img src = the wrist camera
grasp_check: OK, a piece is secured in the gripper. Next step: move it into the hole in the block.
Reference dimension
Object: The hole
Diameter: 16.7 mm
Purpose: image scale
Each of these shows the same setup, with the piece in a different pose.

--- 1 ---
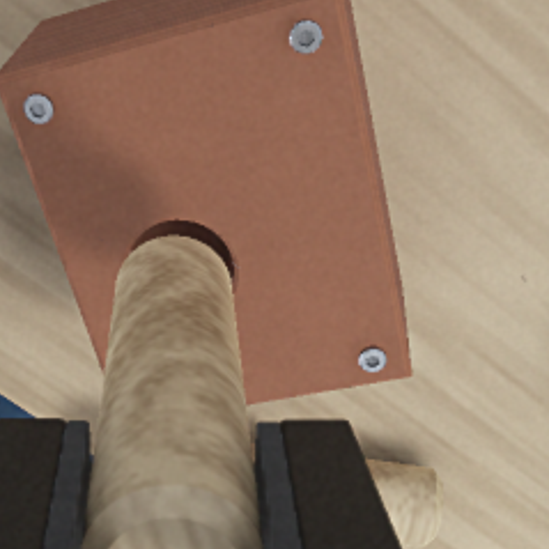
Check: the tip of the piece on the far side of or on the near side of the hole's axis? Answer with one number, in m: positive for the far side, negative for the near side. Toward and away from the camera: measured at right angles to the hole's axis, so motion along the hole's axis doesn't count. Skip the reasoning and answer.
-0.0045

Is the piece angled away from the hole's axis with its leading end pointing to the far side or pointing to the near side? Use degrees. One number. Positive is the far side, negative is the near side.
7

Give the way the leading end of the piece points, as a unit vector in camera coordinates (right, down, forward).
[0.03, -0.51, 0.86]

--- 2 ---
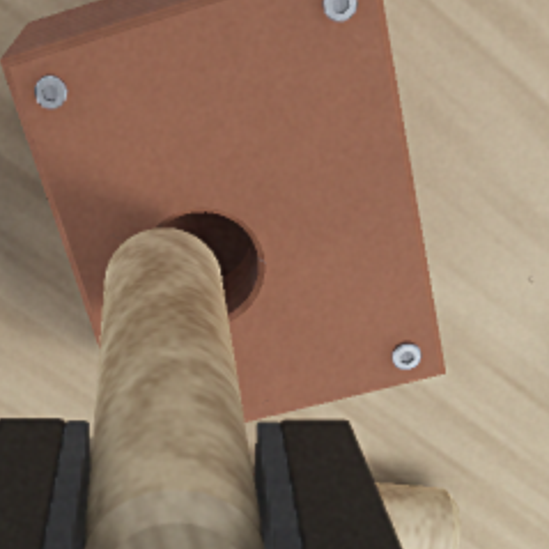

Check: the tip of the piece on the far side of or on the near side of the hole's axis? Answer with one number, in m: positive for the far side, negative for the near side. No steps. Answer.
0.0000

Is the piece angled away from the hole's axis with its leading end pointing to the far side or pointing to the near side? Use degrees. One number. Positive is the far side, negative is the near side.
-1

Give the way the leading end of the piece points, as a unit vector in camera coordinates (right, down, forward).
[0.00, -0.53, 0.85]

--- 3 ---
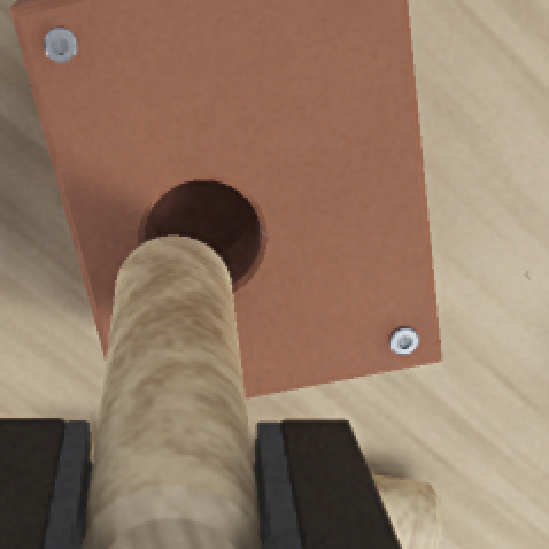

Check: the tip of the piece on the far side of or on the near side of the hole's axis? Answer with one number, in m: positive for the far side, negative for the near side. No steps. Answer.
0.0060

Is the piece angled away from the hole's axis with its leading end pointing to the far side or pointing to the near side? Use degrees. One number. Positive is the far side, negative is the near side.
0

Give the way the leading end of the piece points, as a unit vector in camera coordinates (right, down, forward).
[0.03, -0.51, 0.86]

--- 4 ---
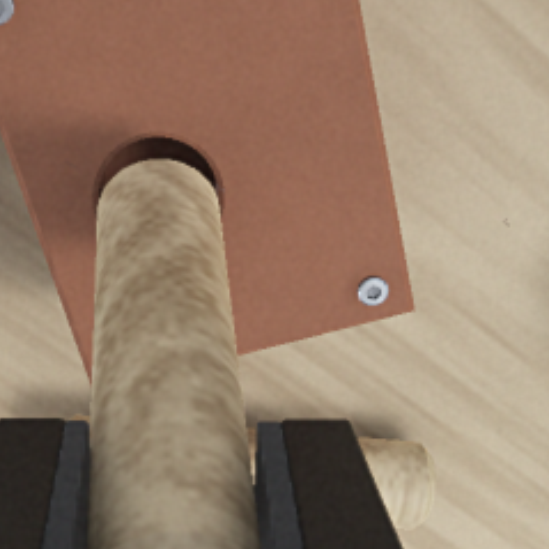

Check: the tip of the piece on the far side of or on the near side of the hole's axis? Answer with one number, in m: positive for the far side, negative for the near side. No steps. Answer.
0.0000

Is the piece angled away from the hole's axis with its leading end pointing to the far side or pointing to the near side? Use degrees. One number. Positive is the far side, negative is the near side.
-14

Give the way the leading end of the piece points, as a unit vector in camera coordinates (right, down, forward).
[-0.01, -0.70, 0.72]

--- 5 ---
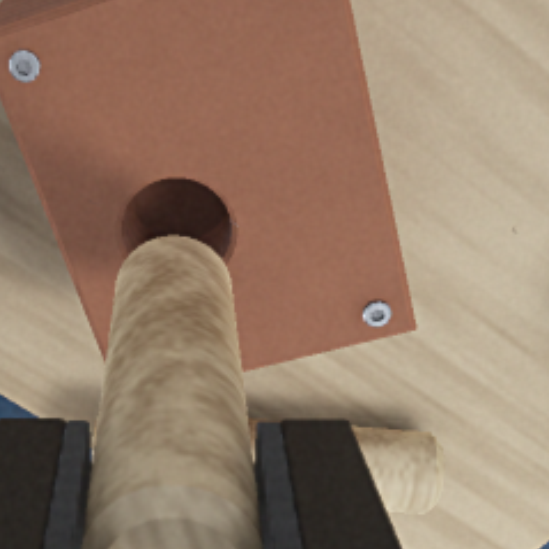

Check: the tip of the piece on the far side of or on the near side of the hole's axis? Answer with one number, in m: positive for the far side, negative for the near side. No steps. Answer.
0.0029

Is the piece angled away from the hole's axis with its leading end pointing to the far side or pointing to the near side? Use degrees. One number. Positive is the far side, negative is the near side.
5

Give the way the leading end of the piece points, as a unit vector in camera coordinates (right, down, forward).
[0.03, -0.51, 0.86]

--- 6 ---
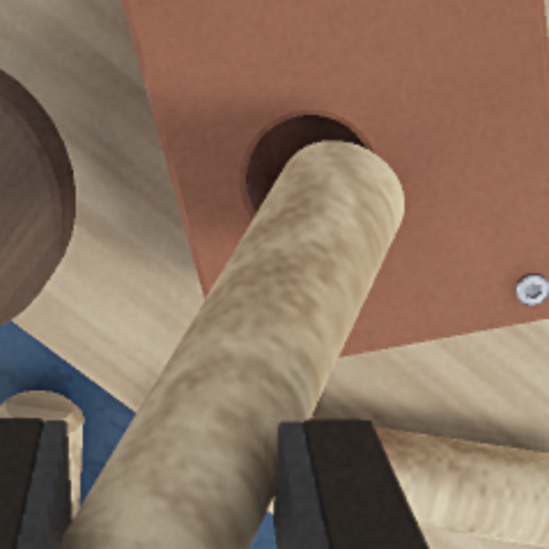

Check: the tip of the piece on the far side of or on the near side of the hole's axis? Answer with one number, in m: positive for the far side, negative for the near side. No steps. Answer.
-0.0004

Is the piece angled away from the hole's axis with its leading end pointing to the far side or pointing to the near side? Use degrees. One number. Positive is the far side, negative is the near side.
-19

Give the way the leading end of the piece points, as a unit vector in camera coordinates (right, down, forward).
[0.41, -0.71, 0.58]

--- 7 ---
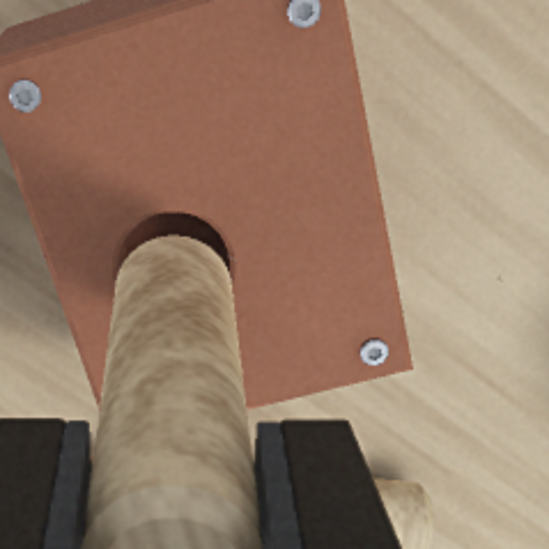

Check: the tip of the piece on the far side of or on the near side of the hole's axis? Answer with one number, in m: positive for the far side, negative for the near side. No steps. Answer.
0.0000

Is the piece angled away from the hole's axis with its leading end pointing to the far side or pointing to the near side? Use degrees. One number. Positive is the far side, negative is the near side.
0

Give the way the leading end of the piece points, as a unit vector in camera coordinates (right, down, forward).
[0.03, -0.51, 0.86]

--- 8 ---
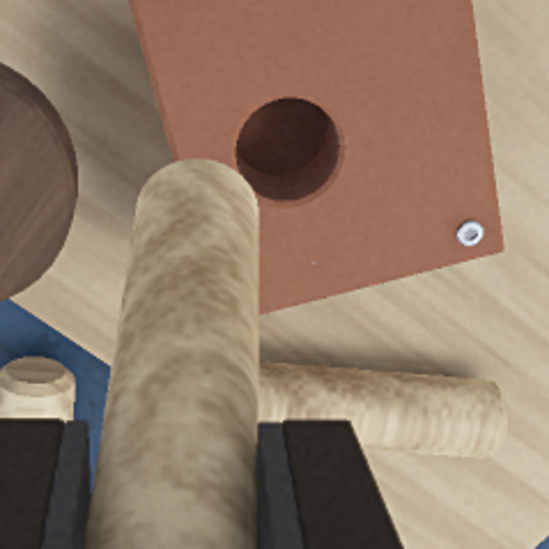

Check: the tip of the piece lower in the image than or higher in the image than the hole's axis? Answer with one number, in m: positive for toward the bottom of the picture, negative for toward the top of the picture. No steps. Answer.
-0.0007

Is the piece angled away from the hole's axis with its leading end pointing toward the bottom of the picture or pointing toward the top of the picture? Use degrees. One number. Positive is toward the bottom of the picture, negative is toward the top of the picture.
-14

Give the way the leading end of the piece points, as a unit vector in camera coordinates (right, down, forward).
[0.08, -0.70, 0.71]
